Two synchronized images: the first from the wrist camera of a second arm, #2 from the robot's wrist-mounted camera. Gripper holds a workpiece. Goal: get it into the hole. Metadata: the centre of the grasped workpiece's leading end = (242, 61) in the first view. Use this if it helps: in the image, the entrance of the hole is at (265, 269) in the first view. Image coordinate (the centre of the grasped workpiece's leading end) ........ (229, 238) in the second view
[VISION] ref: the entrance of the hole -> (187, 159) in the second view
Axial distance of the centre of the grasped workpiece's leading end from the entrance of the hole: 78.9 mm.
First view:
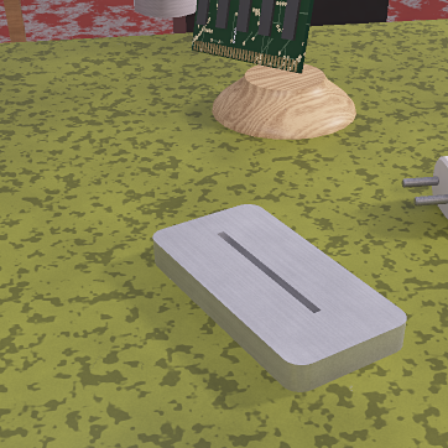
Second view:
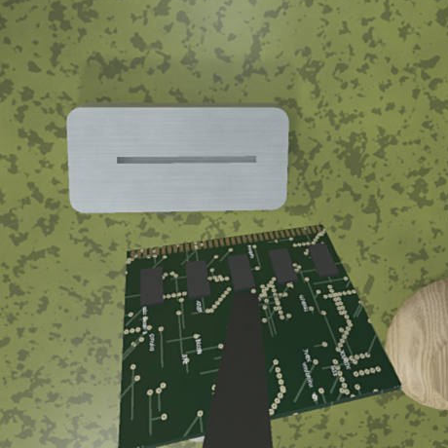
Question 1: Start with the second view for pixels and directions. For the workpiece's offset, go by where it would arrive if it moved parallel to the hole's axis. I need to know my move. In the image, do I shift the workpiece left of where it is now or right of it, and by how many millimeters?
Left of it, 21.4 mm

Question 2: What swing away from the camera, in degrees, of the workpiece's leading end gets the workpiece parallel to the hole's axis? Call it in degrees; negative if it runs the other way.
15

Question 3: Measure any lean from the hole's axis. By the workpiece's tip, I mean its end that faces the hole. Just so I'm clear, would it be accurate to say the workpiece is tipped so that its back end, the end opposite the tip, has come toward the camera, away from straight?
No

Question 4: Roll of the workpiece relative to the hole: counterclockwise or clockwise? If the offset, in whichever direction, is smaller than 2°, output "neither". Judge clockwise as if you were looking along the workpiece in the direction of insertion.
neither

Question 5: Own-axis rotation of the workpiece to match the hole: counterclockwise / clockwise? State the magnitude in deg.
clockwise, 1°

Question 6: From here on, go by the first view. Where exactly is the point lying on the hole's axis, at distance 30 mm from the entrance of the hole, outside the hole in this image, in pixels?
(266, 204)

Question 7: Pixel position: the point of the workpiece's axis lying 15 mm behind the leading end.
(248, 17)

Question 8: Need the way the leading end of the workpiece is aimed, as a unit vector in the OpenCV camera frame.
[-0.15, 0.91, 0.38]

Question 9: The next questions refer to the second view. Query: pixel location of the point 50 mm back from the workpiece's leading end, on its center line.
(261, 378)

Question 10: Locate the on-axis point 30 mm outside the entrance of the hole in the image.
(182, 181)

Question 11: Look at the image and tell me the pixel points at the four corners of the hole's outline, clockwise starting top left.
(116, 157), (256, 155), (256, 162), (117, 163)

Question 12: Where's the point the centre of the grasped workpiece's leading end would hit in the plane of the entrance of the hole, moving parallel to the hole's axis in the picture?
(228, 164)

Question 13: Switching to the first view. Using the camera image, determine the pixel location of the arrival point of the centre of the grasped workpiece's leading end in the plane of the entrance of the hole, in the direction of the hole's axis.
(243, 245)

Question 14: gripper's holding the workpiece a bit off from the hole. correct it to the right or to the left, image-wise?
to the right

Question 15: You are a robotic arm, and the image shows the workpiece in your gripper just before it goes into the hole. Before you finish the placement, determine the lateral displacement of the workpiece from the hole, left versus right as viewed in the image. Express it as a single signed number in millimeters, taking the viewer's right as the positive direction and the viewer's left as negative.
-9.5 mm
